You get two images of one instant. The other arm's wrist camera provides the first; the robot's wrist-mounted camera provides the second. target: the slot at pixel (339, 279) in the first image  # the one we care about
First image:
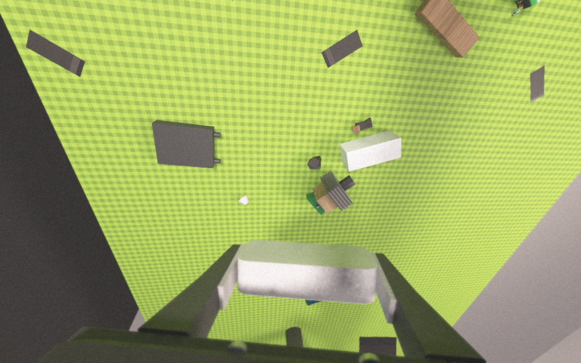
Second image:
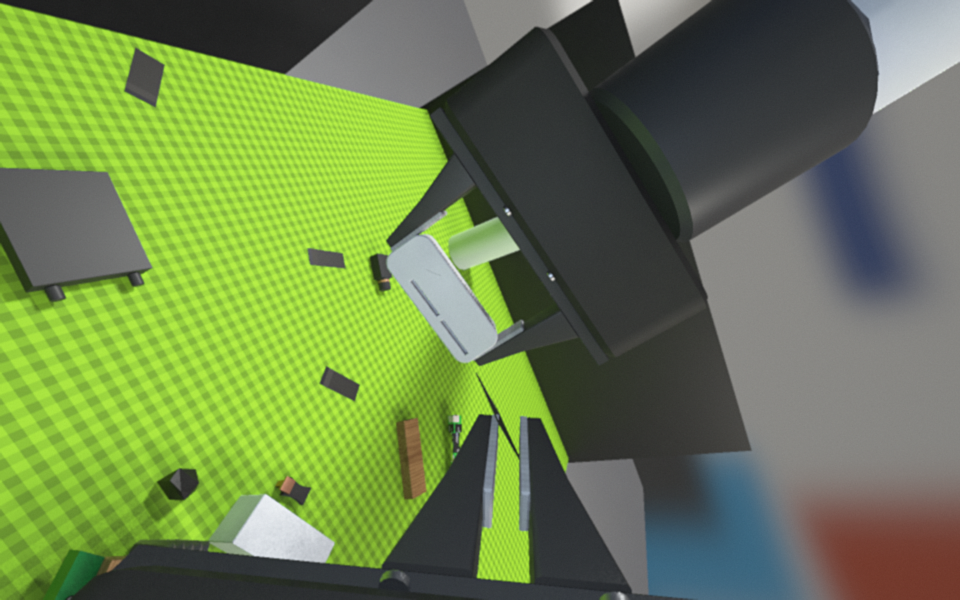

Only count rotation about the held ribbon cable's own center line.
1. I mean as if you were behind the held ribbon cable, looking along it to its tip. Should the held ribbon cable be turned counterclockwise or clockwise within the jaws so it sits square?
clockwise
